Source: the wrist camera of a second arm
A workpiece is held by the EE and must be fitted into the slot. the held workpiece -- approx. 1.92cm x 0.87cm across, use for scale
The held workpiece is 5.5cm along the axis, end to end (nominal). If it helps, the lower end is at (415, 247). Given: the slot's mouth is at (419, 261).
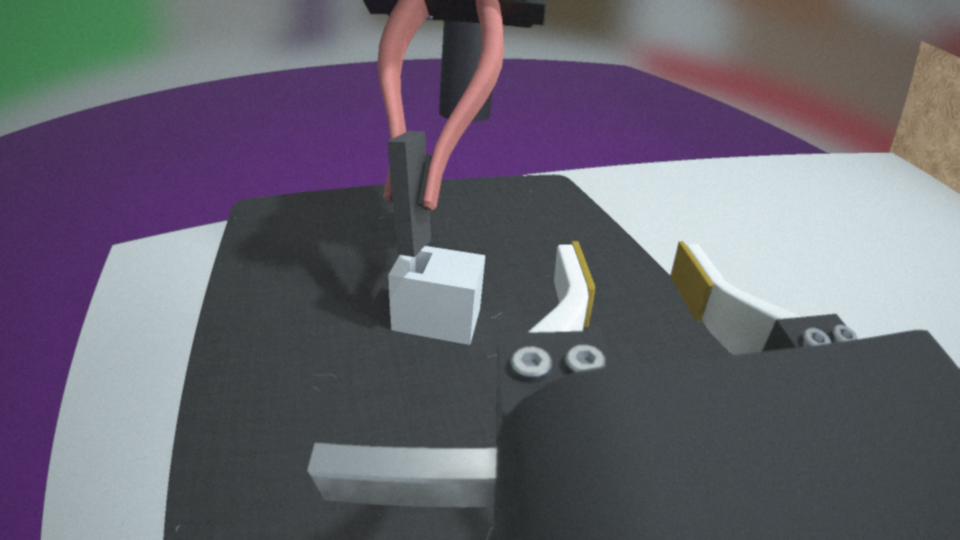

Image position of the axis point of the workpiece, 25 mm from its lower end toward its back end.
(411, 199)

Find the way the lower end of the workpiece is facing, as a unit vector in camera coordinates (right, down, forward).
[0.01, 0.87, 0.50]

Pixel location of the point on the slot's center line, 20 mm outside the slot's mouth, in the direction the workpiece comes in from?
(419, 228)

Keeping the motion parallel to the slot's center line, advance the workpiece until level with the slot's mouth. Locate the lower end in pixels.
(415, 274)

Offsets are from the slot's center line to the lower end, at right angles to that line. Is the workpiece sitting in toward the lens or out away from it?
in

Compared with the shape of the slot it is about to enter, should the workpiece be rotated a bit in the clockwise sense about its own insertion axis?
No

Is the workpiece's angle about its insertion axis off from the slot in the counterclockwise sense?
No.

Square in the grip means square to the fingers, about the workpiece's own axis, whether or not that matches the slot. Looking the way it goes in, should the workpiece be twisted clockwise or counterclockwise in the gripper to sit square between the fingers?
It should be twisted counterclockwise in the gripper.

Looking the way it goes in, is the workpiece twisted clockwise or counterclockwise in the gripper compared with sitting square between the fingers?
It's twisted clockwise in the gripper.

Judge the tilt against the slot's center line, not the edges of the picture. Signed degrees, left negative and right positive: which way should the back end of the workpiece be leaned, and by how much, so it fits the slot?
+4°

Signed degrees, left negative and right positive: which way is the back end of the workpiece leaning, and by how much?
-4°

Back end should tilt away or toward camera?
toward

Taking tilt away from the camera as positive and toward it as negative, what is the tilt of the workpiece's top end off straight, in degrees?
+5°

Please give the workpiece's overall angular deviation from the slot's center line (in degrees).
7
